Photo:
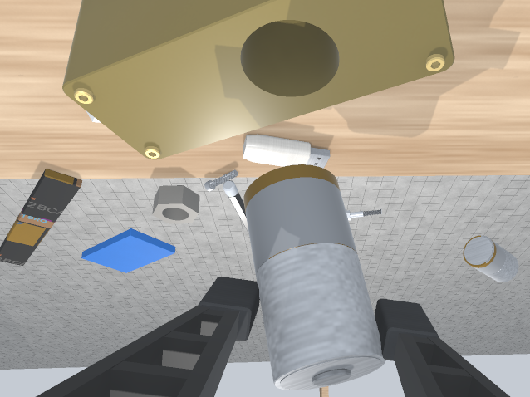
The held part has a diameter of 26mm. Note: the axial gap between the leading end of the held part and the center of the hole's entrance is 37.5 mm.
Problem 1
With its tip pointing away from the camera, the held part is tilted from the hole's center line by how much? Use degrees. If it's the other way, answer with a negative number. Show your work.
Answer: If it were straight, the held part would be seen about 58° from end-on
It's seen about 56° from end-on
Its back end leans 58 - 56 = 2° closer to the camera, so its tip points farther from the camera
=> 2
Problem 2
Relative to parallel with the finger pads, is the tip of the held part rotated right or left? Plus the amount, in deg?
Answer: 18° left
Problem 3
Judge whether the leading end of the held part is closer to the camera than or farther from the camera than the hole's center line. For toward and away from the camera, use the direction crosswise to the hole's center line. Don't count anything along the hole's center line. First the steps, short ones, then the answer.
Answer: Tip at (291, 194), hole at (290, 61)
Gap along the axis ≈ 37.5 mm
Pushed straight in, it lands at (289, 87)
Its miss has a component of 25.5 px farther from the camera
Scale that way ≈ 2.57 px/mm
Offset = 25.5 / 2.57 = 9.9 mm
=> Farther
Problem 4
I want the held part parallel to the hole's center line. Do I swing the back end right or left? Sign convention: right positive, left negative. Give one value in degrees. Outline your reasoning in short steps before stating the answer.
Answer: Tip at (291, 194)
50 mm back along its center line: (330, 374)
If it were straight, that would be at (294, 381)
The difference has a component of 36.2 px right
At about 4.38 px/mm, that's 36.2 / 4.38 = 8.3 mm
Its back end leans asin(8.3 / 50) = 10° that way, so its tip points left
=> -10
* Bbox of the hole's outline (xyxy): [240, 19, 339, 96]
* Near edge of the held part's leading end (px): (290, 164)
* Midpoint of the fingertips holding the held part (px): (317, 303)
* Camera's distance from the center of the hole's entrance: 15.0 cm
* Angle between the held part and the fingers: 50°
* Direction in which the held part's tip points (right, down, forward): [-0.21, -0.88, 0.43]
